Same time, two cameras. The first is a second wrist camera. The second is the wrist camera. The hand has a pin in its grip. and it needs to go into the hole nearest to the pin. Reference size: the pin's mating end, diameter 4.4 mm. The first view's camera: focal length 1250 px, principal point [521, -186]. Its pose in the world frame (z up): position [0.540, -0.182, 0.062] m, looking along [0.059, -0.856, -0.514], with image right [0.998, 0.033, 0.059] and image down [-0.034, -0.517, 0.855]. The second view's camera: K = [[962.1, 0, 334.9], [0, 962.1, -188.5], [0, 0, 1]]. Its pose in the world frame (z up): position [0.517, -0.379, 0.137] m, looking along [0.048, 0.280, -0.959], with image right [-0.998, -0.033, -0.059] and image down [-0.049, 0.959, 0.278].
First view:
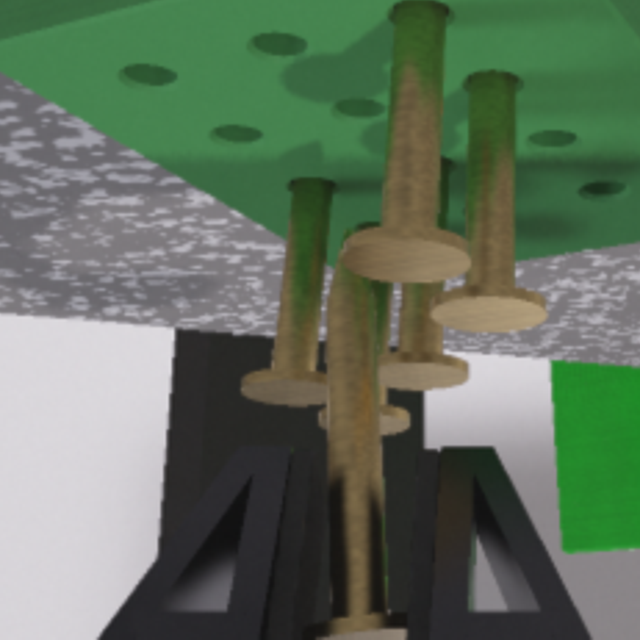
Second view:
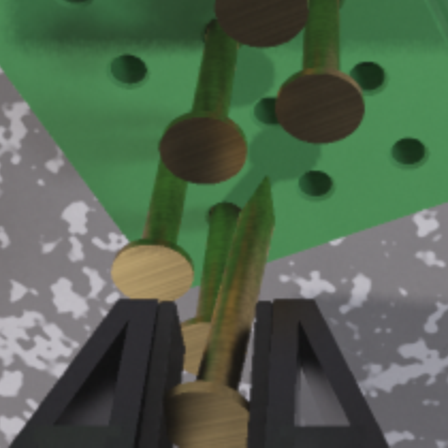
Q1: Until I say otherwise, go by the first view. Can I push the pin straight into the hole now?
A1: No. Tilt the pin's back end 7° to the left, pivoting on its leading end. Then push it straight in.
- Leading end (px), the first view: [348, 229]
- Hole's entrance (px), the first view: [360, 111]
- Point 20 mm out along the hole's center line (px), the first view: [342, 323]
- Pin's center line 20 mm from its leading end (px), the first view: [355, 469]
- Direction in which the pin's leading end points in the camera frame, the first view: [-0.11, -0.78, 0.62]
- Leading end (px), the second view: [267, 177]
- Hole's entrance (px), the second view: [271, 113]
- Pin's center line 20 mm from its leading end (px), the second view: [233, 317]
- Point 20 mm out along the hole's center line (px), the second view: [260, 230]
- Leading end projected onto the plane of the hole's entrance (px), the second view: [272, 113]
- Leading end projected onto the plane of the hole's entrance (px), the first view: [358, 111]
